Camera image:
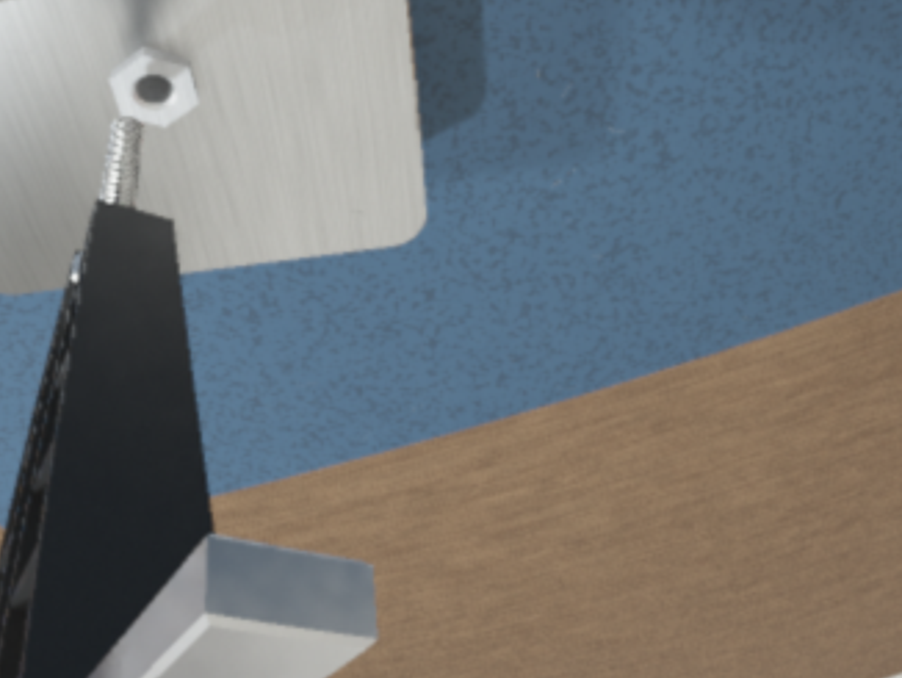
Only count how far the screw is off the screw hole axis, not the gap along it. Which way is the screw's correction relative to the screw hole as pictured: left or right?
Right

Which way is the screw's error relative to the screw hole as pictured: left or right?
Left
